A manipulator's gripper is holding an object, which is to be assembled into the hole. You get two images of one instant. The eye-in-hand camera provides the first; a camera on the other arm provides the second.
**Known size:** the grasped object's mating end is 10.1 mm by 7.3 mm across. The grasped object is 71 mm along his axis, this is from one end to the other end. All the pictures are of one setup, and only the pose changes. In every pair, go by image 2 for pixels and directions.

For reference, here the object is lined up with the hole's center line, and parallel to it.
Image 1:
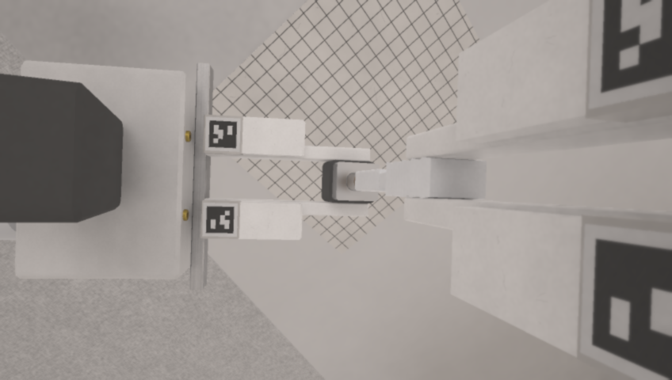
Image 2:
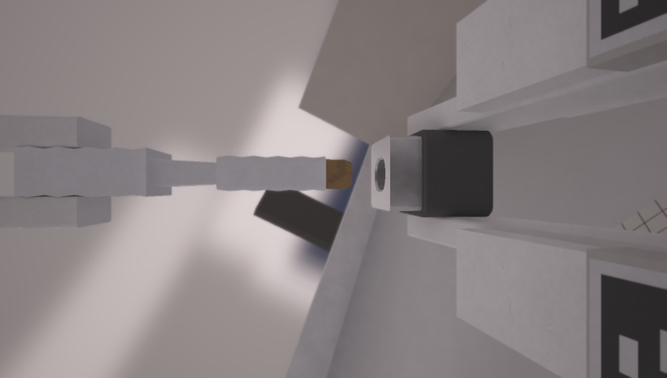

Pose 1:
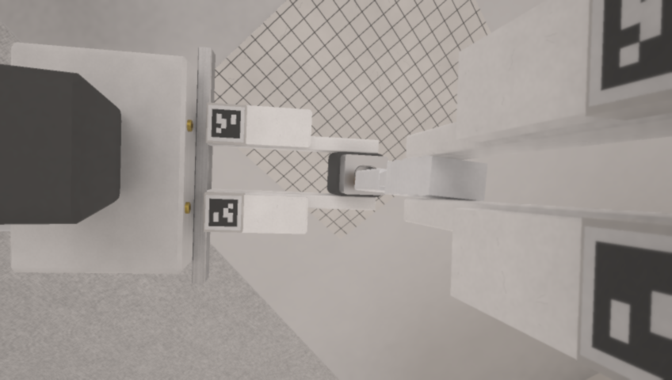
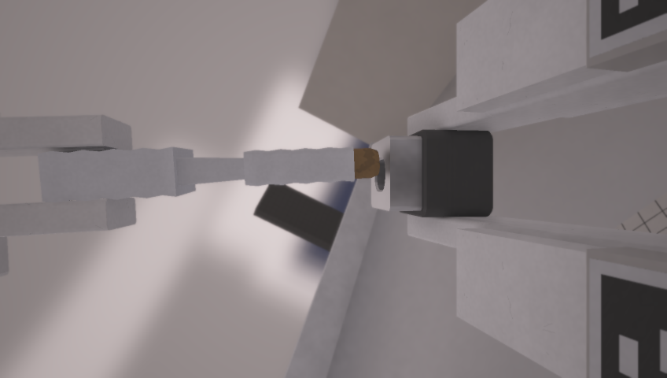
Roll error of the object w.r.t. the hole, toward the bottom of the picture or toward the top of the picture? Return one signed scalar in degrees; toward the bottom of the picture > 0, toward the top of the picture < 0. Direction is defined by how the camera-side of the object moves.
4
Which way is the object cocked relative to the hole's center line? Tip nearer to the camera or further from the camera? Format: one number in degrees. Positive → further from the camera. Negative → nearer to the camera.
1
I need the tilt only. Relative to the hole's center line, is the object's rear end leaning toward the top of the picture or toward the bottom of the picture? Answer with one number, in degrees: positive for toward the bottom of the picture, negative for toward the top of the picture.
3
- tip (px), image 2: (375, 162)
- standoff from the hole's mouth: 1.5 mm

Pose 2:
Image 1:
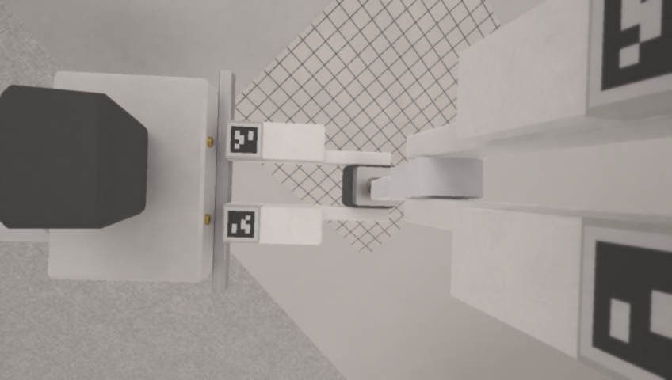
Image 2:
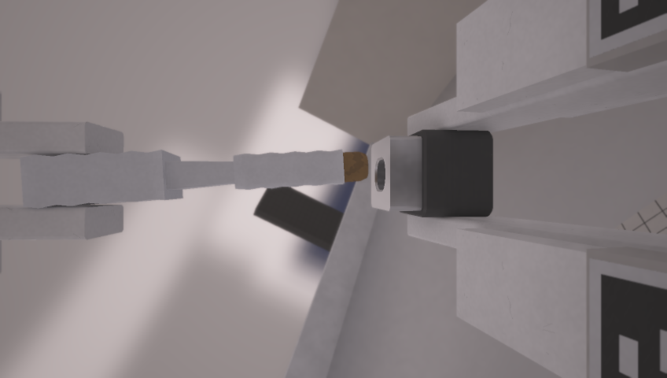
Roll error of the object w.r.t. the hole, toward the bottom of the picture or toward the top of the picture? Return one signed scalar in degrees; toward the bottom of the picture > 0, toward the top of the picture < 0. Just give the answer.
0
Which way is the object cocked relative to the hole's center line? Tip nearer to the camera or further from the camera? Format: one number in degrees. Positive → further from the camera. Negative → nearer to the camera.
4
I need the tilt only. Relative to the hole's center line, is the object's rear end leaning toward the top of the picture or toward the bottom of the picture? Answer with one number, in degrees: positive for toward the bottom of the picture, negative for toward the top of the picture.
3
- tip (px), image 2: (363, 166)
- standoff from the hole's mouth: 4.0 mm
